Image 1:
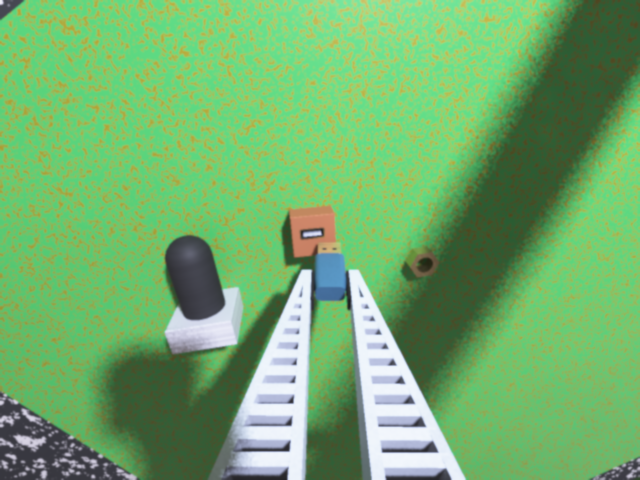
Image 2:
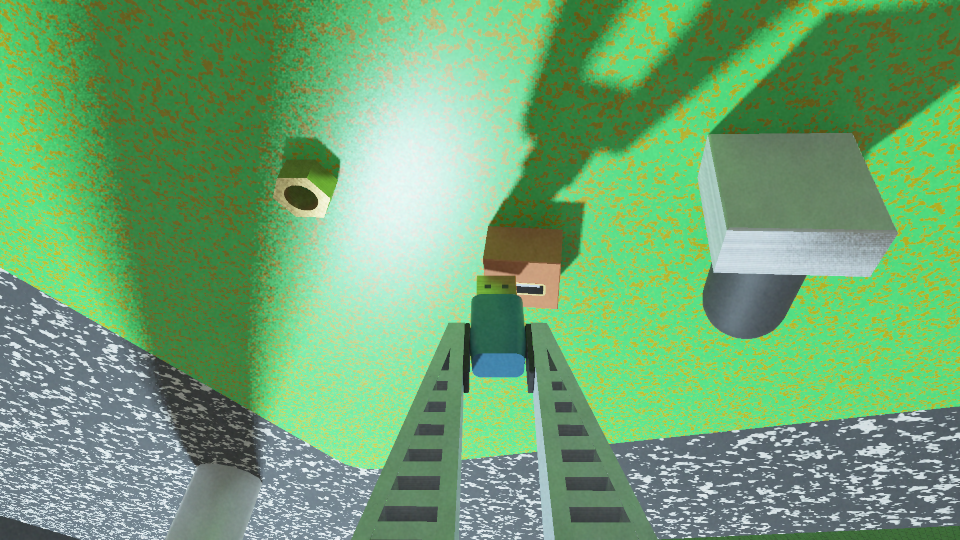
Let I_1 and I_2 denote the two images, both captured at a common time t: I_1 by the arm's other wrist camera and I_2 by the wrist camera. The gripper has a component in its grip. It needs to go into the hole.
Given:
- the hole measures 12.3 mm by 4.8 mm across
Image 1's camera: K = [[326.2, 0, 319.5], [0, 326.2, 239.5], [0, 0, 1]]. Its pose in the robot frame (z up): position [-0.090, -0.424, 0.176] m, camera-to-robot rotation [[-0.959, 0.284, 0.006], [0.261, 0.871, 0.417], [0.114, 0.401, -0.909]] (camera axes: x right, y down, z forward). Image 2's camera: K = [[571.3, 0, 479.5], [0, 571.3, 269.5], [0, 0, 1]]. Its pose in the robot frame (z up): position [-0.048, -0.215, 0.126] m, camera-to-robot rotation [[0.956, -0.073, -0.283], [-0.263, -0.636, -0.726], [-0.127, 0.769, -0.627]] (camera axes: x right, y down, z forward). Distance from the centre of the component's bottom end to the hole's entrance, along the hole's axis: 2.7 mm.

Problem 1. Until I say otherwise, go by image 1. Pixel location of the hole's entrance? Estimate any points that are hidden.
(312, 233)
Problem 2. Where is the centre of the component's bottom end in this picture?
(329, 245)
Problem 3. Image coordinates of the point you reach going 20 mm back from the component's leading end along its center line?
(329, 270)
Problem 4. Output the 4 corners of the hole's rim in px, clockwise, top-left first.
(300, 230), (323, 228), (323, 236), (301, 238)
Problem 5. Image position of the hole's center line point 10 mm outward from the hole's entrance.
(314, 241)
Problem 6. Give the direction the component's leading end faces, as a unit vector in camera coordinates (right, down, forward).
[0.01, -0.61, 0.80]
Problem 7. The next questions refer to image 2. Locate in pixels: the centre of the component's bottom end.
(496, 280)
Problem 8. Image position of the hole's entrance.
(524, 288)
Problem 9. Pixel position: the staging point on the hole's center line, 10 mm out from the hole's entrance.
(521, 314)
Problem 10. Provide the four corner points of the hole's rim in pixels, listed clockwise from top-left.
(504, 283), (543, 285), (543, 294), (505, 292)
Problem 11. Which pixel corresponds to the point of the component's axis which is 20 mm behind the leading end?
(497, 324)
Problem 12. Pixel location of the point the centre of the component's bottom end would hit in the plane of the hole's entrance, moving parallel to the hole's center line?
(497, 273)
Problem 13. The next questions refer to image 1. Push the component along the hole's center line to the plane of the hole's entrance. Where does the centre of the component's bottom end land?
(328, 243)
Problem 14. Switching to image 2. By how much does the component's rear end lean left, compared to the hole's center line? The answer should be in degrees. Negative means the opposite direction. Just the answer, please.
-6
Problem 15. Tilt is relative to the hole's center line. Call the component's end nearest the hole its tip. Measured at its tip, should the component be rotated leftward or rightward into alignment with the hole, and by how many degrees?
Rightward, 6°
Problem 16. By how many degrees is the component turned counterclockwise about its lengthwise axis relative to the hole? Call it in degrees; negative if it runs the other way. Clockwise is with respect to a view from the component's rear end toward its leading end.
-2
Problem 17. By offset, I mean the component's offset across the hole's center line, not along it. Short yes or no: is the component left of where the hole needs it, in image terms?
Yes
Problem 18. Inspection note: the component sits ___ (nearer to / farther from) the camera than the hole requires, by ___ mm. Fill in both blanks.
Nearer to, 6.0 mm
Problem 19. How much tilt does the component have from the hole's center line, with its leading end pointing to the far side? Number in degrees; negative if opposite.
+14
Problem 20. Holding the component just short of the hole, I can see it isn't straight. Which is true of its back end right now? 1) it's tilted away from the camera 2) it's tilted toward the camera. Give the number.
2
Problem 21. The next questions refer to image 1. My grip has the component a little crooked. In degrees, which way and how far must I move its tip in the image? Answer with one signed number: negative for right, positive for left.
10°
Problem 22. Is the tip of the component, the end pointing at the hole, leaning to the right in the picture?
Yes
